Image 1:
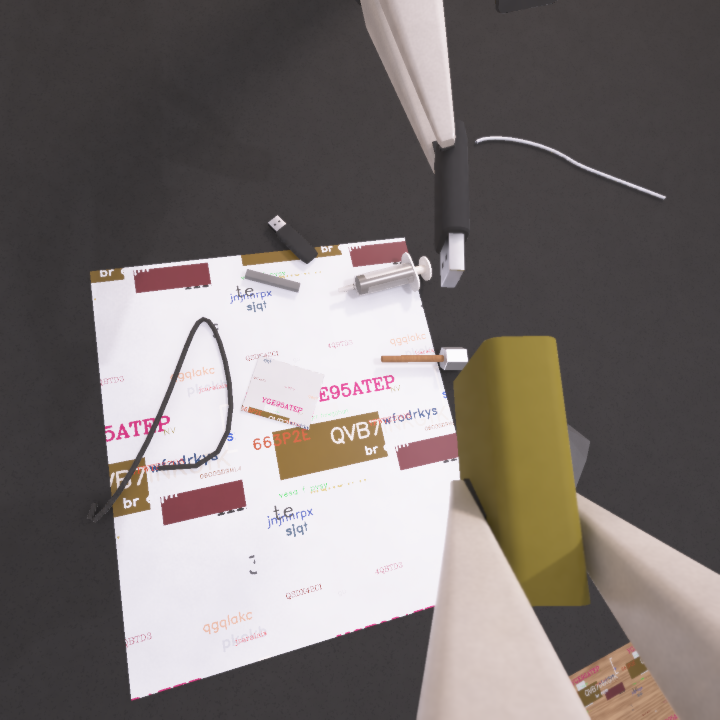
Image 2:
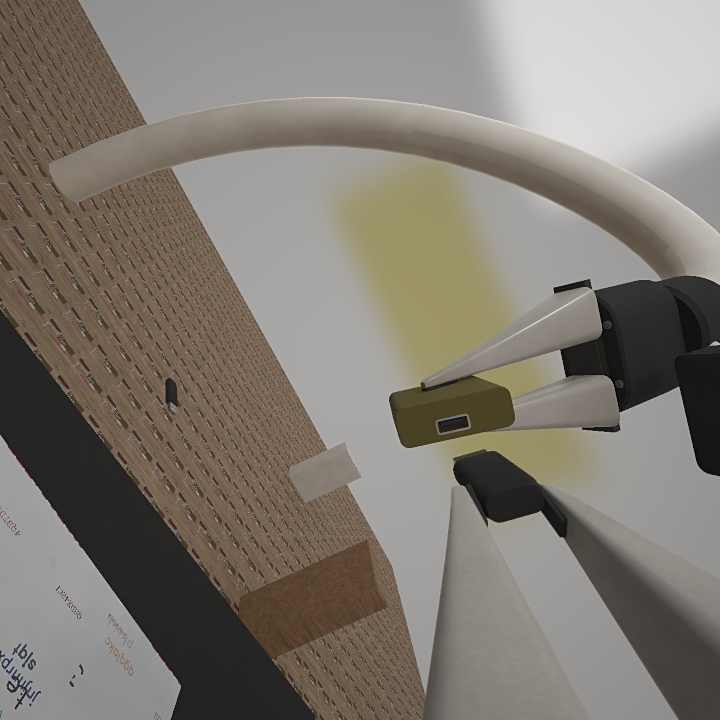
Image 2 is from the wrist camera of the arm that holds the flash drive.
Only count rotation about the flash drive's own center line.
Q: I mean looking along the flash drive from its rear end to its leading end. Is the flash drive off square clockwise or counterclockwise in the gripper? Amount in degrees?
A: Counterclockwise, 15°

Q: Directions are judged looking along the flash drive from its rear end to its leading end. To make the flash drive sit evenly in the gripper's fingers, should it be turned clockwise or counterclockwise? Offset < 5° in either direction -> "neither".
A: Clockwise

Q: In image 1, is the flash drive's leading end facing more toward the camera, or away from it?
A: Toward
